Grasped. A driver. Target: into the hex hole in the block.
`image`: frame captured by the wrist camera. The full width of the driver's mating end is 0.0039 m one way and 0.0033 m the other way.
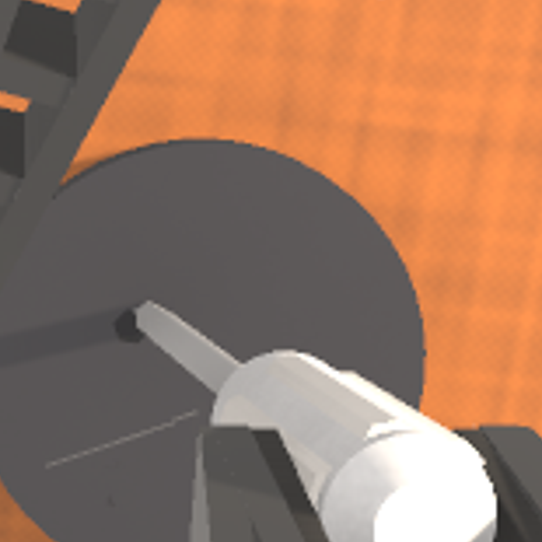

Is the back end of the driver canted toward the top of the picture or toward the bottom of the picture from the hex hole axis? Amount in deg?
Up, 3.3°
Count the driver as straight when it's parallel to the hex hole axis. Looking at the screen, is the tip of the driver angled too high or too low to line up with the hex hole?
Too low
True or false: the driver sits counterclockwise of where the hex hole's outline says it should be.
False.
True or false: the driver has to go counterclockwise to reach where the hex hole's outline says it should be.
True.
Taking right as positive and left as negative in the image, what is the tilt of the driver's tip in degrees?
-2.9°
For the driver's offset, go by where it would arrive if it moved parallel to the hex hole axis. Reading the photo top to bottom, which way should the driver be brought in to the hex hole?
Toward the bottom
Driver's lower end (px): [149, 316]
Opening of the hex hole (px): [131, 326]
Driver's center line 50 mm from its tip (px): [223, 375]
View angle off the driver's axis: 11.0°
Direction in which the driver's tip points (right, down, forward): [0.00, -0.20, 0.98]
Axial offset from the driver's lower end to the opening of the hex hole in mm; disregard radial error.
Can't tell exactly from nearly end-on: roughly 0 to 6 mm. A look from the side would help.
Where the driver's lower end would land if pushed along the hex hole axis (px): [149, 316]
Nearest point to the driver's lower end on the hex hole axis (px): [132, 327]
